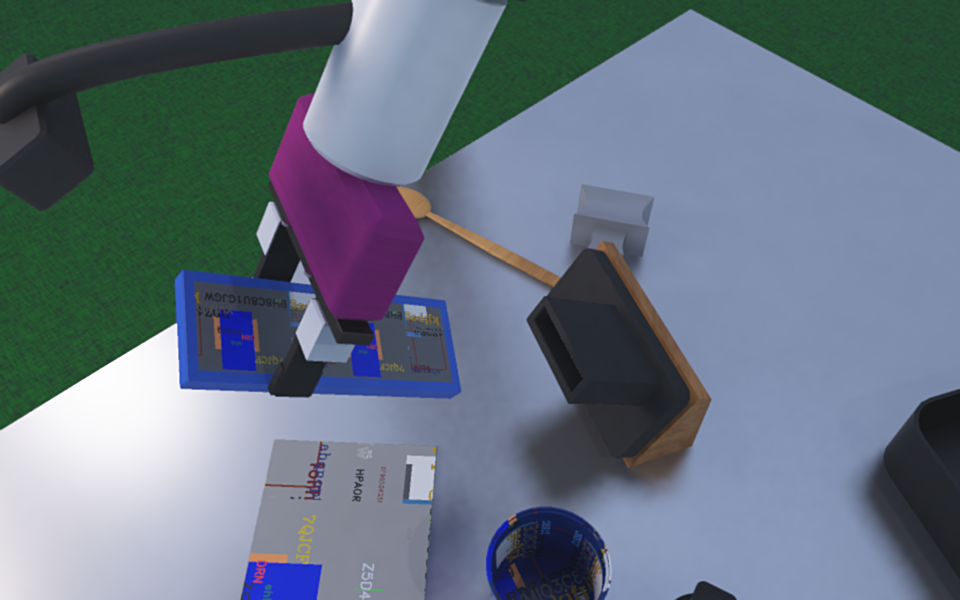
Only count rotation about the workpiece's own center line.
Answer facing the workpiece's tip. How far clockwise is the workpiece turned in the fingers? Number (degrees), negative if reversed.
-25
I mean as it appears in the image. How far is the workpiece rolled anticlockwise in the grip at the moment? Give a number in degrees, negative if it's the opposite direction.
-25
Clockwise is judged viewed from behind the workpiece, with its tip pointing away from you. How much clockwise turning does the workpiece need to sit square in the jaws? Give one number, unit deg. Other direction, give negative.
-25
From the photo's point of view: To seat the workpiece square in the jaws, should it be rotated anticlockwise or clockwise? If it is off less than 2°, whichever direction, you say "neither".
anticlockwise
